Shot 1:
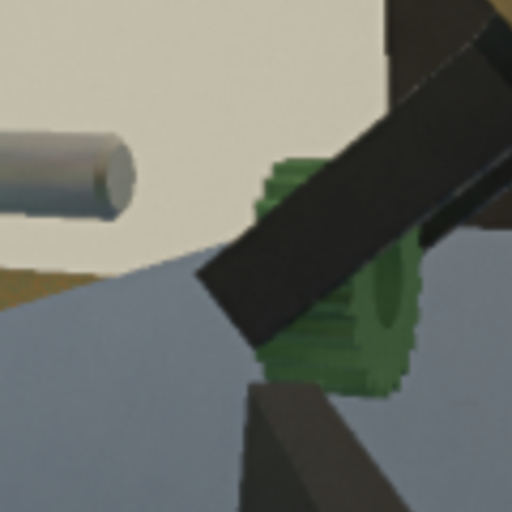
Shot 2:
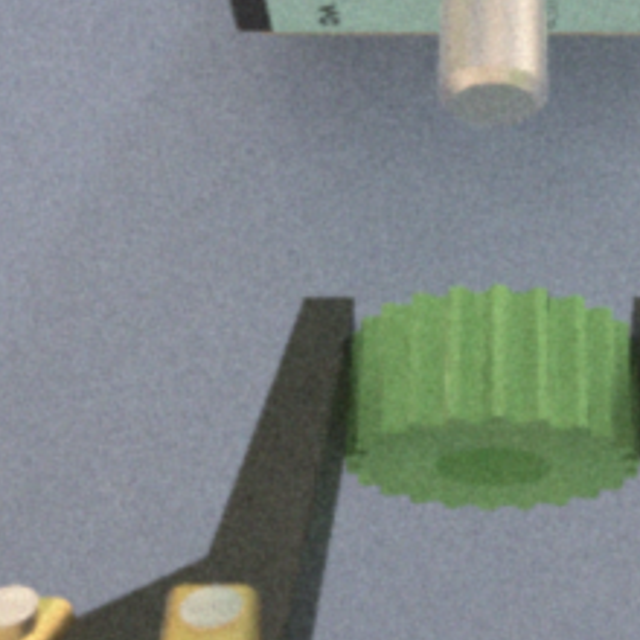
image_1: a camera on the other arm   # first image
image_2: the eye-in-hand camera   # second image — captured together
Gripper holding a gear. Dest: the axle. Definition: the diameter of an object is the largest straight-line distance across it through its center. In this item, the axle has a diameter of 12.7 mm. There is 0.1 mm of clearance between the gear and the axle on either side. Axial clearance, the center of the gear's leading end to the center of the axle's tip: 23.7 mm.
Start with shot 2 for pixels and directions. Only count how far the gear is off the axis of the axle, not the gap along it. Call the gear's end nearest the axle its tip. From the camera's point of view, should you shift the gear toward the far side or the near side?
The near side
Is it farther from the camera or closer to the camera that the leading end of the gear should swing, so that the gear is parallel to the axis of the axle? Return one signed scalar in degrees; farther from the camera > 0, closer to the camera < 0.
-0.3
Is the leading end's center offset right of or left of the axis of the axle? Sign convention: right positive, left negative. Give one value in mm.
0.1
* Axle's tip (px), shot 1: [121, 177]
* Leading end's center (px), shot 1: [285, 273]
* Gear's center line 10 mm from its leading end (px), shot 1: [359, 277]
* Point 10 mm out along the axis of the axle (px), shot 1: [188, 180]
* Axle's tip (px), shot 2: [492, 105]
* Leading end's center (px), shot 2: [493, 343]
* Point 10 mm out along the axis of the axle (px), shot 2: [492, 183]
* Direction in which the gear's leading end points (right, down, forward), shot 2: [0.01, -0.82, 0.57]
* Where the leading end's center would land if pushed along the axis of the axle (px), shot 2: [493, 157]
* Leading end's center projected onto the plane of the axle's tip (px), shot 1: [123, 261]
